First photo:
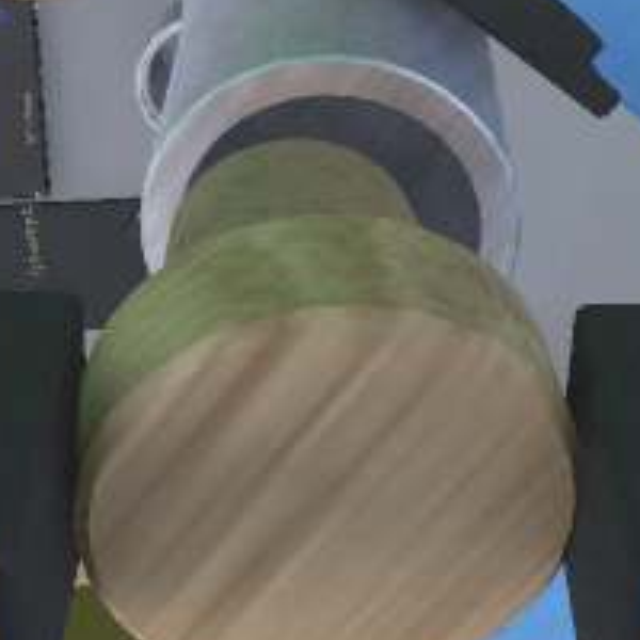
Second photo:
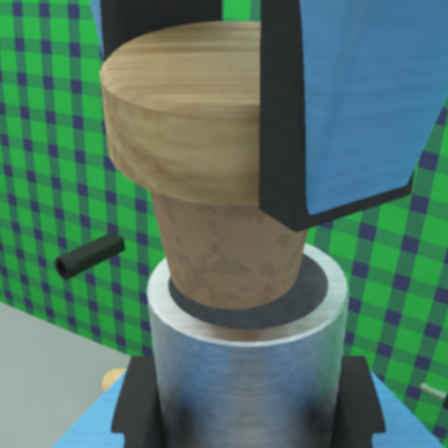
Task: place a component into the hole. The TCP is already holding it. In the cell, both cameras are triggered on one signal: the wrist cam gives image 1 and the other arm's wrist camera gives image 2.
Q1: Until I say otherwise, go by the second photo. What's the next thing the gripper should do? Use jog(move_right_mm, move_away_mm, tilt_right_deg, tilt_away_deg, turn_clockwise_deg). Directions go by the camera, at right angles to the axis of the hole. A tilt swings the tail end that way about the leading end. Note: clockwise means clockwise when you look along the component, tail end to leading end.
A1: jog(2.2, -2.2, -1, 7, 0)
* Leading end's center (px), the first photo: (292, 248)
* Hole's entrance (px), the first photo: (330, 233)
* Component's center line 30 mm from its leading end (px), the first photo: (328, 488)
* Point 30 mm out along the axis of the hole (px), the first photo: (325, 448)
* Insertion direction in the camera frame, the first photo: [0.02, -0.44, 0.90]
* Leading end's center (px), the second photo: (233, 265)
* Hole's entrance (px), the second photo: (248, 280)
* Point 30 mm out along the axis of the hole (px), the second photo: (248, 90)
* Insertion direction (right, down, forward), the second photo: [0.00, 0.81, 0.59]
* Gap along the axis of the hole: 1.4 mm
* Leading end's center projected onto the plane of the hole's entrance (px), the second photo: (233, 272)
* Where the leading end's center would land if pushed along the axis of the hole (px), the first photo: (292, 239)
